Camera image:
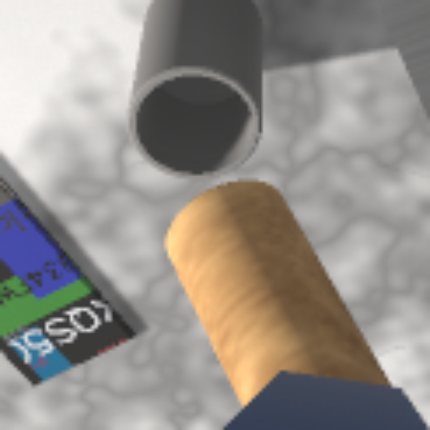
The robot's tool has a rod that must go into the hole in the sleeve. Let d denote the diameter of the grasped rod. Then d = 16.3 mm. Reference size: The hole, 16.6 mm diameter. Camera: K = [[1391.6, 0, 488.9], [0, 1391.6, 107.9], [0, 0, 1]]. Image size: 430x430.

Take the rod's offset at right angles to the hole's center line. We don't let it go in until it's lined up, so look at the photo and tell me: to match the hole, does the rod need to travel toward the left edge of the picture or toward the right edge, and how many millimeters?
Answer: Toward the left edge, 4.7 mm

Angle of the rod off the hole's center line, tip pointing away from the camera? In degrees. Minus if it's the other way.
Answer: -12

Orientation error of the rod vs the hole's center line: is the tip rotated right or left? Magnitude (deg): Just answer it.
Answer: 24° left

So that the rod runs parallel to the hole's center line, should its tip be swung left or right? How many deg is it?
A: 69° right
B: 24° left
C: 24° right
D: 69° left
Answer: C
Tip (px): (222, 219)
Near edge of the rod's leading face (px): (230, 181)
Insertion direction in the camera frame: [-0.13, -0.50, 0.85]
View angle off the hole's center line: 31°
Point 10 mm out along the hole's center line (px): (191, 163)
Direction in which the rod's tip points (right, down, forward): [-0.48, -0.65, 0.59]
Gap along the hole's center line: 22.9 mm
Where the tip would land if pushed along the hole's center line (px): (227, 128)
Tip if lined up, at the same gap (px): (186, 216)
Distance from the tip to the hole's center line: 4.7 mm
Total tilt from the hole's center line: 27°
